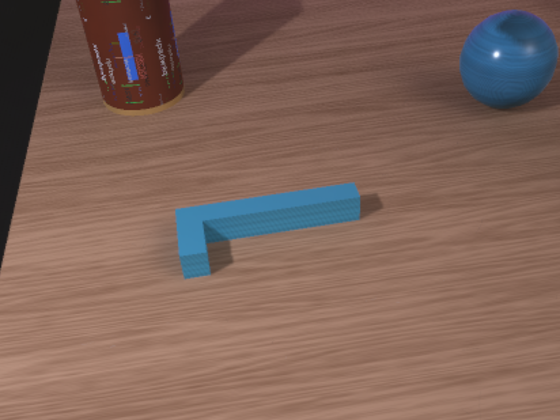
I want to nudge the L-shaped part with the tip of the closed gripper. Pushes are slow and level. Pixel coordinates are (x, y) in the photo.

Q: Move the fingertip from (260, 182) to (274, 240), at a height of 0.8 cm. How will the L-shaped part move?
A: It slides, and turns clockwise by about 45° (seen from above).

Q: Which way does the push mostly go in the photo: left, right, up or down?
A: down
